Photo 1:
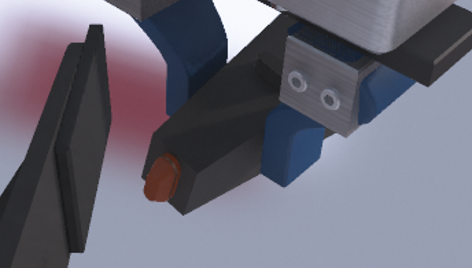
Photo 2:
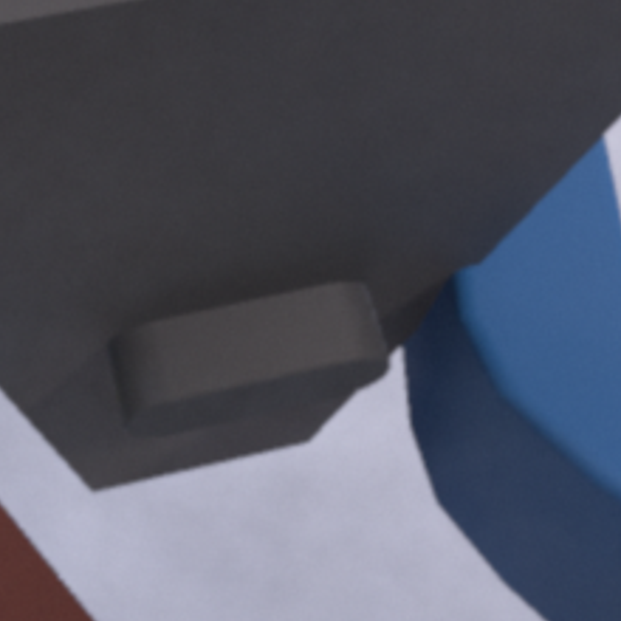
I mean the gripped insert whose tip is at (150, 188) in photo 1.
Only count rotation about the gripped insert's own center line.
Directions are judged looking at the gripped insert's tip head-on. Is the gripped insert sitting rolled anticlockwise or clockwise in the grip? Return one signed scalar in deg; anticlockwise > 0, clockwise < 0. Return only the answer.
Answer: -13
